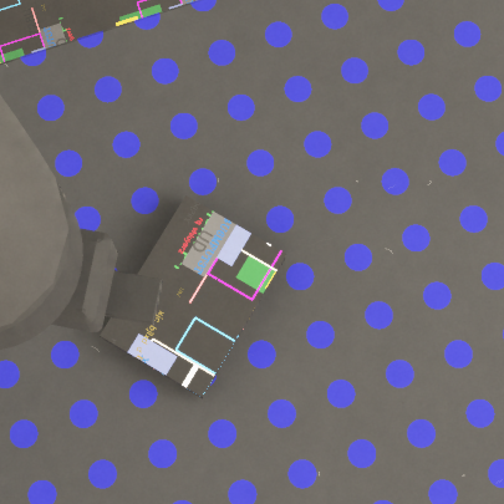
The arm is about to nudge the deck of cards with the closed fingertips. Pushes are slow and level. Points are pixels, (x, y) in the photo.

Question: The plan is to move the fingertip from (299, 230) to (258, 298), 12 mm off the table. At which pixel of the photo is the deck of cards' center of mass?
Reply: (194, 296)

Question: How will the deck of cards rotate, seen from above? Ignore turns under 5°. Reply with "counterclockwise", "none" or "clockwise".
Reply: clockwise
